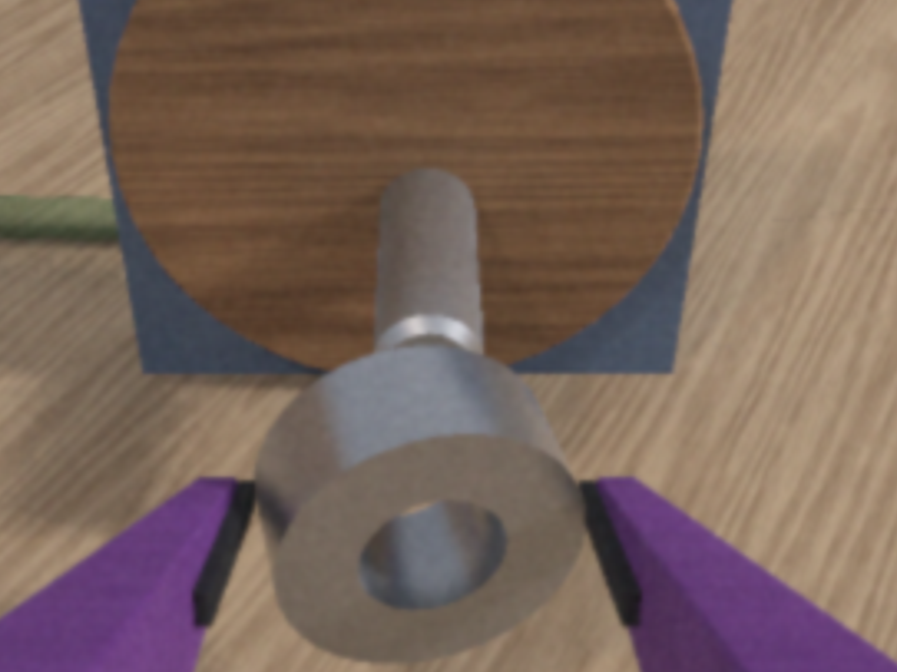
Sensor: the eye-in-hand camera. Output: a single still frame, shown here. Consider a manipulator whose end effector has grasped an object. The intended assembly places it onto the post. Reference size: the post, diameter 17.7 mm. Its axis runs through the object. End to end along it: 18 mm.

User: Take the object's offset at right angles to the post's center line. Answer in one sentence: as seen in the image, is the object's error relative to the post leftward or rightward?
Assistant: Its error is leftward.
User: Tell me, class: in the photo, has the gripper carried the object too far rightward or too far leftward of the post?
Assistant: It has carried it too far leftward.
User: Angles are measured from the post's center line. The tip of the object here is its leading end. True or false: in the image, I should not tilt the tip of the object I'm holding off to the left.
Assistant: True
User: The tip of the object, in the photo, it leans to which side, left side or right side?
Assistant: left
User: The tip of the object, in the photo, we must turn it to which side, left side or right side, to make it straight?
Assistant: right
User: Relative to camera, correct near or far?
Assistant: Far
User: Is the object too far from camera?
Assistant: No
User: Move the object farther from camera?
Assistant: Yes
